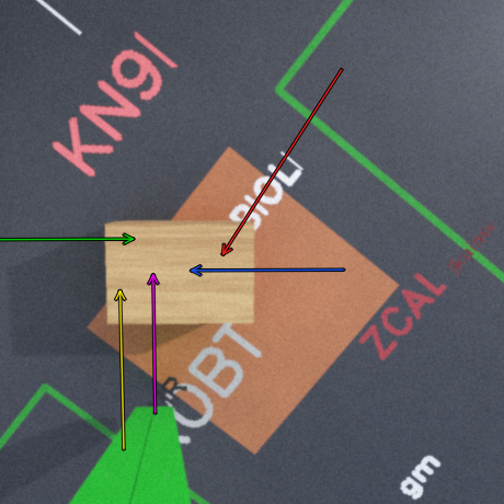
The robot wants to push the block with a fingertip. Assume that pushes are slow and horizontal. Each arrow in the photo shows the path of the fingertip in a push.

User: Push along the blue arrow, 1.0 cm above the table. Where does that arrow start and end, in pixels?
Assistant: From [343, 269] to [191, 270]

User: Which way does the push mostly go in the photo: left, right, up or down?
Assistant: left

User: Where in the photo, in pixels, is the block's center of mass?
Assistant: [181, 268]

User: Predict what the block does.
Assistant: It slides along with almost no turn.
